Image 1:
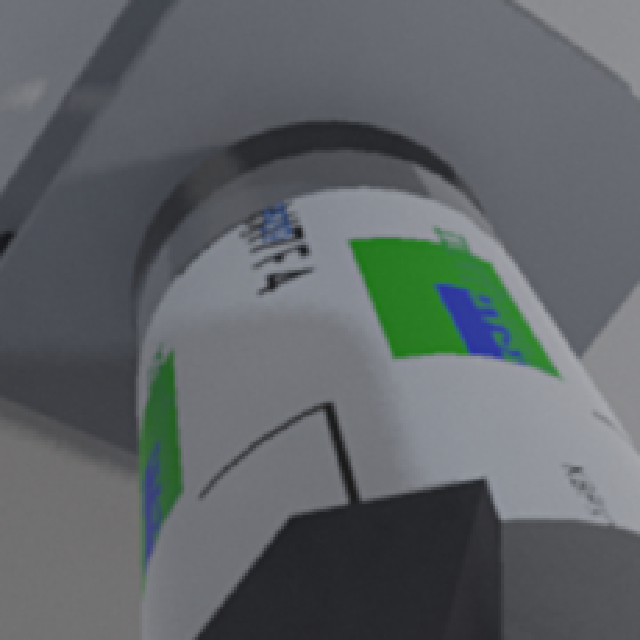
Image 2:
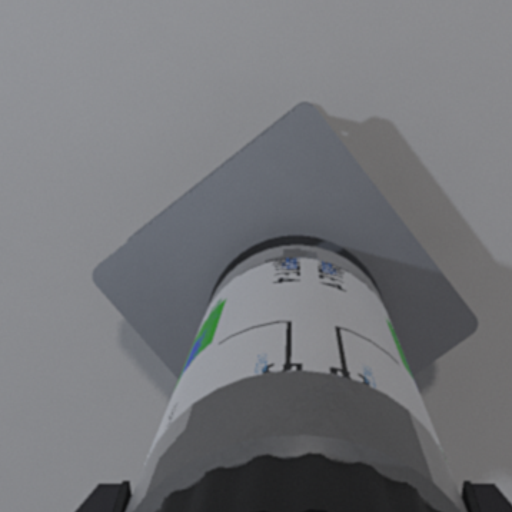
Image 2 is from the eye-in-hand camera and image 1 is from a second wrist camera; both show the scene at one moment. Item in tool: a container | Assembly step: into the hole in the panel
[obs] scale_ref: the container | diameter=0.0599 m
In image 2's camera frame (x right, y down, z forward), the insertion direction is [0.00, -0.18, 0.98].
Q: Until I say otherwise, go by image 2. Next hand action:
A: It's lined up and straight, so push it straight in.
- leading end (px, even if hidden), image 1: (329, 318)
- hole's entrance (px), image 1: (320, 292)
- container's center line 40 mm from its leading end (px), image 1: (374, 462)
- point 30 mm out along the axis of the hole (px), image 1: (349, 385)
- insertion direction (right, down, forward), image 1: [-0.27, -0.37, 0.89]
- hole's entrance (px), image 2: (296, 321)
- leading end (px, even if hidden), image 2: (296, 331)
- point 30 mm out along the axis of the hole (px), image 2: (295, 359)
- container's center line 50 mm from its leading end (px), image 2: (296, 408)
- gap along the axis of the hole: 9.2 mm
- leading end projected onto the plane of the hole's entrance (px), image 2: (296, 321)
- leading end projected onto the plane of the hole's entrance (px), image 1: (321, 292)
